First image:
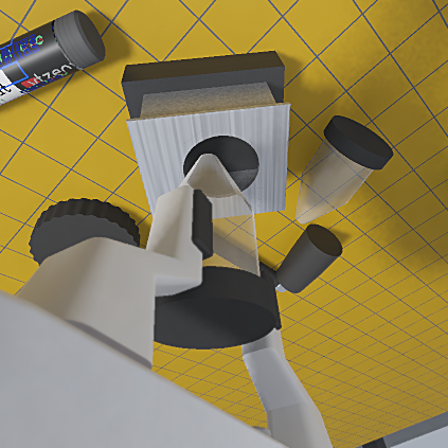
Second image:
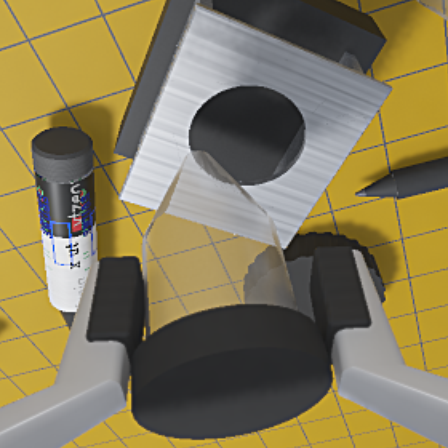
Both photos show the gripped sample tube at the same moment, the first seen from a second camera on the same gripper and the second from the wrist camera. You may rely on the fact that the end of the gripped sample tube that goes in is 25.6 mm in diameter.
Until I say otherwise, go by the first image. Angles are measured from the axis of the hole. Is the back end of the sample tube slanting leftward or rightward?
It slants leftward.

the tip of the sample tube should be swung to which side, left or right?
left

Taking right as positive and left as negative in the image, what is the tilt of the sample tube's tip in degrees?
5.3°

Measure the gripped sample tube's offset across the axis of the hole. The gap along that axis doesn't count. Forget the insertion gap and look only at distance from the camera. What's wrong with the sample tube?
Too close to the camera.

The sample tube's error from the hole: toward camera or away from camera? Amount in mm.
Toward camera, 10.8 mm.

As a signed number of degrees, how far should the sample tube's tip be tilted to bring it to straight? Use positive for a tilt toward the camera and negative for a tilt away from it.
-9.1°

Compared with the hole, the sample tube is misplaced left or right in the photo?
Left

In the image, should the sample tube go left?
No
